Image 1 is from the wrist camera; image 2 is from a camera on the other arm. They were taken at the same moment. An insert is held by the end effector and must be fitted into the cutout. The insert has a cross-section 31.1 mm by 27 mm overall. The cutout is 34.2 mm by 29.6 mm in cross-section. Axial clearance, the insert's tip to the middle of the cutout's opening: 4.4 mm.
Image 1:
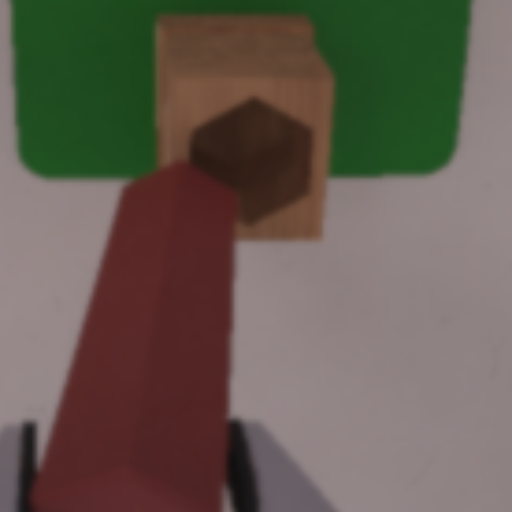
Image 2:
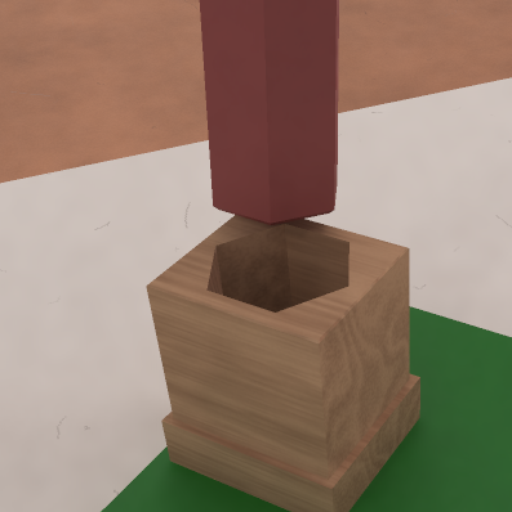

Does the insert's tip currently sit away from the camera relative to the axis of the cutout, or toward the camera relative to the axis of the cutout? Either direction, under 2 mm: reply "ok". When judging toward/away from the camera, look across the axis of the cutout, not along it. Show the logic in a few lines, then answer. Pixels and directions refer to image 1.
Image 1: tip at (178, 216), cutout at (251, 163)
Image 2: tip at (277, 198), cutout at (280, 265)
Let g be the gap along the axis, d the offset away from image 1's camera, and s the offset to the right in image 1
s ≈ -19.5 mm
In image 1 it looks 7.3 mm out along the axis: 0.41 g + 0.91 d + 0.09 s = 7.3
In image 2 it looks 15.3 mm out along the axis: 0.83 g + 0.23 d - 0.5 s = 15.3
Solving: g = 4.5 mm, d = 7.9 mm
Answer: Away
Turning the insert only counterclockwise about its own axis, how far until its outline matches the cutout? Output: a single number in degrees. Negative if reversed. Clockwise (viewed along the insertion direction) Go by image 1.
+1
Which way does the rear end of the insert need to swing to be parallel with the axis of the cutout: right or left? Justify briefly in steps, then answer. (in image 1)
Tip at (178, 216)
50 mm back along its center line: (160, 331)
If it were straight, that would be at (190, 331)
The difference has a component of 28.6 px left
At about 5.19 px/mm, that's 28.6 / 5.19 = 5.5 mm
Its rear end leans asin(5.5 / 50) = 6° that way, so its tip points right
Answer: Right
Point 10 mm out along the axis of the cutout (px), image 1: (256, 180)
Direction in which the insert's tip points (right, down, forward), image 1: [0.17, -0.33, 0.93]
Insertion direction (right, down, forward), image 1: [0.06, -0.33, 0.94]
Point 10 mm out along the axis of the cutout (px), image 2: (276, 225)
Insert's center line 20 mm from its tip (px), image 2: (274, 113)
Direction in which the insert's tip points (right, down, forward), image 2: [-0.03, 0.84, 0.55]
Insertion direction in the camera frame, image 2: [0.02, 0.78, 0.63]
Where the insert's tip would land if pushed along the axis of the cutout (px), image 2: (278, 214)
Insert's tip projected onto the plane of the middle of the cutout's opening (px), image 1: (177, 208)
